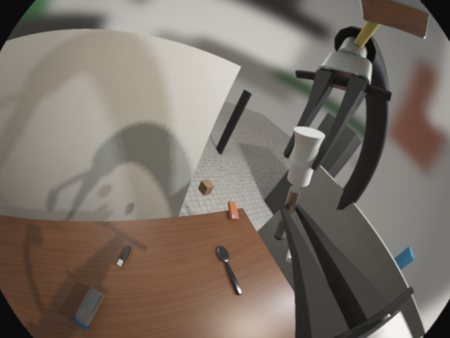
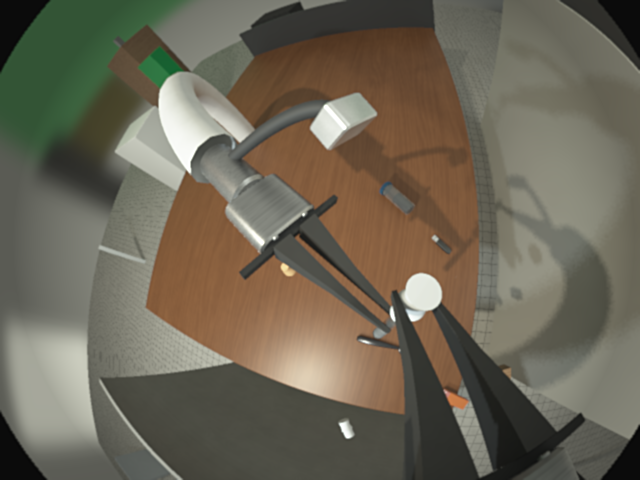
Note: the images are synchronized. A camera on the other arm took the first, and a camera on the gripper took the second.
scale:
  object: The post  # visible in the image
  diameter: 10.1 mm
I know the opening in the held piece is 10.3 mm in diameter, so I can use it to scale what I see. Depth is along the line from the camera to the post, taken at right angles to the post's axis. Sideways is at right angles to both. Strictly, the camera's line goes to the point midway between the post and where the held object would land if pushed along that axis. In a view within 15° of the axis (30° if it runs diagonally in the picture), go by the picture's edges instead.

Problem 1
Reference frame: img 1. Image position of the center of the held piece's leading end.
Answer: (298,180)
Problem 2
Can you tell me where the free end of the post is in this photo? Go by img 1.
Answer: (295,189)
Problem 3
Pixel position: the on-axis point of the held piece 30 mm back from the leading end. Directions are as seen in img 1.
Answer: (306,145)
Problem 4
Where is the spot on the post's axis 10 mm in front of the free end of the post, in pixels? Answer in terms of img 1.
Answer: (298,179)
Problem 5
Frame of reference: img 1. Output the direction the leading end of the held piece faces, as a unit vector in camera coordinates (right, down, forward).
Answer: [0.01, 0.84, 0.54]
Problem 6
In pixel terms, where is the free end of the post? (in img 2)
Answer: (398,315)
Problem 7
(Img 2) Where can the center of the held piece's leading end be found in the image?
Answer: (402,312)
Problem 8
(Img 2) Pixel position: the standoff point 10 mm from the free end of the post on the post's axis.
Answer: (402,312)
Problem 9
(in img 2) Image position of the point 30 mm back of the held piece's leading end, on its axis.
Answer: (417,297)
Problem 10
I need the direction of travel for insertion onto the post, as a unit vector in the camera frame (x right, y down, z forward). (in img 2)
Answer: [-0.01, 0.56, 0.83]
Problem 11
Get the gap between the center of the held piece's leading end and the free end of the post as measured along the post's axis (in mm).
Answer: 9.4 mm
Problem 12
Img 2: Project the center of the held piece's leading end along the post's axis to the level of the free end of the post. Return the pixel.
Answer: (398,315)
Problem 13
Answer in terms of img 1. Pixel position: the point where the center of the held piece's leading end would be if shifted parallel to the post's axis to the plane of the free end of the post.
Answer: (295,189)
